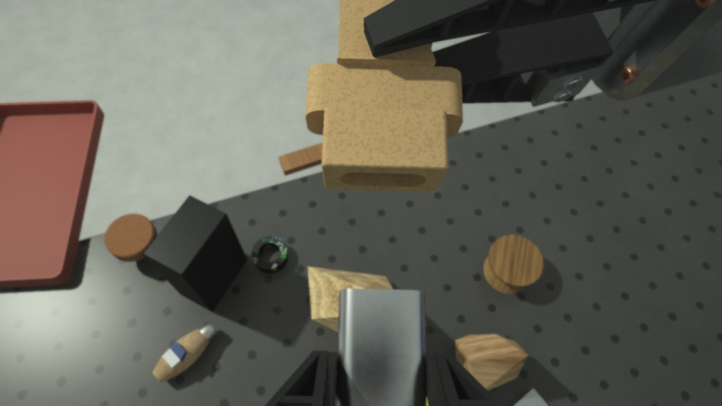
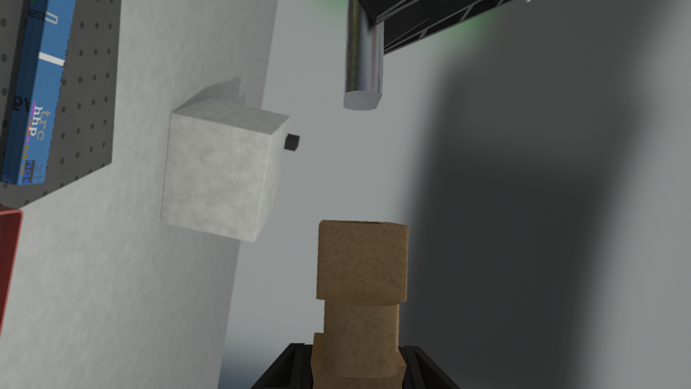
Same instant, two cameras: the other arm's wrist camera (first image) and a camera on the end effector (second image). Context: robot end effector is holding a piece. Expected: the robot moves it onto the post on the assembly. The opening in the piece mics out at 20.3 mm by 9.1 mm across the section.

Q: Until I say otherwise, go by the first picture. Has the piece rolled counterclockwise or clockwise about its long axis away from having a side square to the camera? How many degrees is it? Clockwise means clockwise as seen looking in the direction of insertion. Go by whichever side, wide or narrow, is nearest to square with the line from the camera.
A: counterclockwise, 3°
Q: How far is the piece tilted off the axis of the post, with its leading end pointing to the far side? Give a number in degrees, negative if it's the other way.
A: 0
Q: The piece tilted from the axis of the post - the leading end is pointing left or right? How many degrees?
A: 0°
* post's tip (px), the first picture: (382, 291)
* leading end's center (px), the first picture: (383, 179)
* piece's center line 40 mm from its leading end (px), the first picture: (384, 34)
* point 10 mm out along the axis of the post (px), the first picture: (382, 247)
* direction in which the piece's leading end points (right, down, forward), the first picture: [-0.02, 0.95, -0.30]
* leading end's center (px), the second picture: (359, 222)
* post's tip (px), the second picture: (361, 101)
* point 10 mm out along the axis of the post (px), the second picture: (360, 147)
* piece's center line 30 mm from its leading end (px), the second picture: (355, 363)
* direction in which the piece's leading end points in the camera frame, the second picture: [0.03, -1.00, 0.03]
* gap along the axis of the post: 26.1 mm
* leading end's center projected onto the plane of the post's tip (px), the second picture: (363, 101)
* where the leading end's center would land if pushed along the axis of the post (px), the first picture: (381, 291)
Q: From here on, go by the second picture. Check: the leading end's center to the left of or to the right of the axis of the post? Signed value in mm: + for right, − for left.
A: 0.4
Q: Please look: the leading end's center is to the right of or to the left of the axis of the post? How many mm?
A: right, 0.4 mm
